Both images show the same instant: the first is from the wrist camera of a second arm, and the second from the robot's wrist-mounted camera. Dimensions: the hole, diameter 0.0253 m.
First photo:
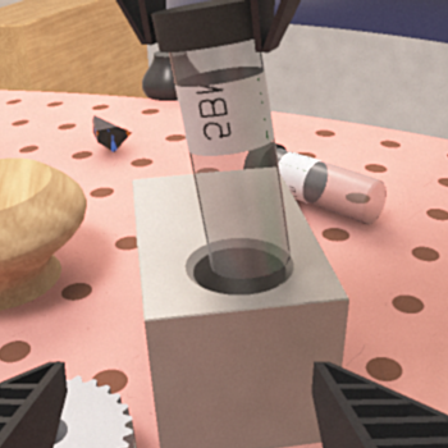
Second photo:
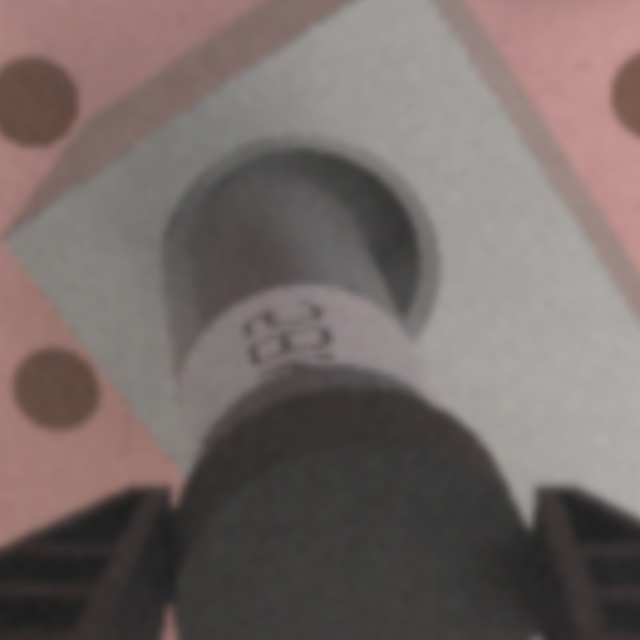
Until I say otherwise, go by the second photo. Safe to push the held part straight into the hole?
No. Tilt the held part's back end 9.7° left, pivoting on its tip. Shift the held part 4 mm right. Then slide it straight in.
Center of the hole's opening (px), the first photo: [239, 264]
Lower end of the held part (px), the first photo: [251, 262]
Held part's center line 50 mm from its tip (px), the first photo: [219, 77]
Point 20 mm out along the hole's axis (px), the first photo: [238, 197]
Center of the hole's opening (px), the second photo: [300, 269]
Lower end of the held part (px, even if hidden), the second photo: [264, 269]
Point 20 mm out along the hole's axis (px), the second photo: [289, 337]
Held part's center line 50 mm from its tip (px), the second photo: [326, 490]
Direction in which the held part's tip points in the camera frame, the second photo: [-0.16, -0.43, 0.89]
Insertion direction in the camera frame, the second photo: [0.00, -0.41, 0.91]
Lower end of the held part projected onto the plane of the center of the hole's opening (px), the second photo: [265, 264]
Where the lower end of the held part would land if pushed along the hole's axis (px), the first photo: [251, 268]

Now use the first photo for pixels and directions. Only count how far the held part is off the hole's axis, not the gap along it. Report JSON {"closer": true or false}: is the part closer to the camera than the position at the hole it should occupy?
{"closer": true}

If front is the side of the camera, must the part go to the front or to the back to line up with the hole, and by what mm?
To the back, 2 mm.
